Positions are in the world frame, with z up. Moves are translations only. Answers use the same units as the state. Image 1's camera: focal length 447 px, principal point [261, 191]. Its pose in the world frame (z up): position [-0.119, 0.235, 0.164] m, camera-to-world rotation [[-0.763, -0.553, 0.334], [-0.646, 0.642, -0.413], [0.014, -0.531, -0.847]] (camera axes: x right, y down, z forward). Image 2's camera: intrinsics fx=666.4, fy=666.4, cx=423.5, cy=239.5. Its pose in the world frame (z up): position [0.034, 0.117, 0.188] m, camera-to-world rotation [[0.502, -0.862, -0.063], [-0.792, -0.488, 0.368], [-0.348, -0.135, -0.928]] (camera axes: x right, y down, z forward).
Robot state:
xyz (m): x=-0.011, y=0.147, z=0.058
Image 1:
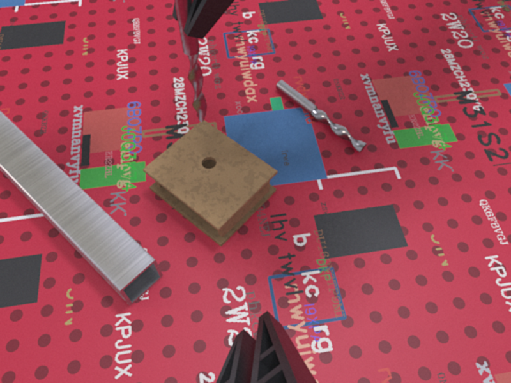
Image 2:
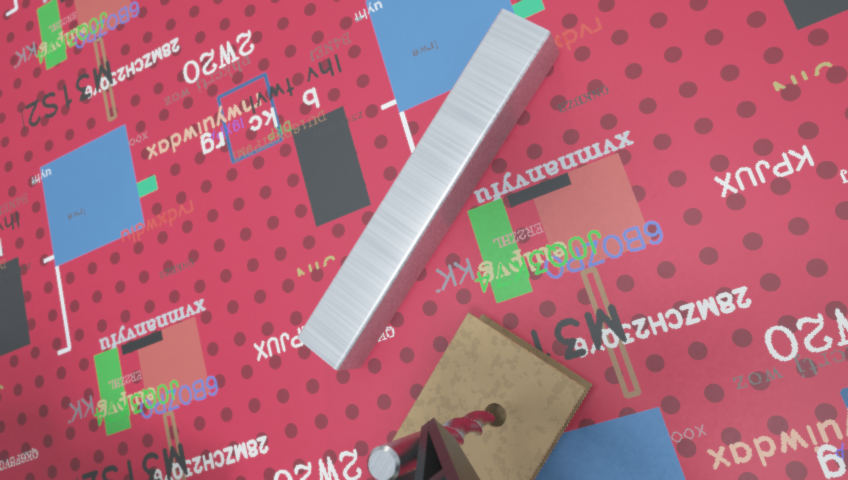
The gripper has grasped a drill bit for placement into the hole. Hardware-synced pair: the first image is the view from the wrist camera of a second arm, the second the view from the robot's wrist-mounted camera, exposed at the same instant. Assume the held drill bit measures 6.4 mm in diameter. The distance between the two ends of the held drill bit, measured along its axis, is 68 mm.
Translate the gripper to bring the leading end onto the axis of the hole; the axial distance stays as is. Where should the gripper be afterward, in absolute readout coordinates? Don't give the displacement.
x=-0.015, y=0.150, z=0.058
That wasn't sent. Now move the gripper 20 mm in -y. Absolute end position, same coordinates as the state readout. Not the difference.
x=-0.011, y=0.127, z=0.058
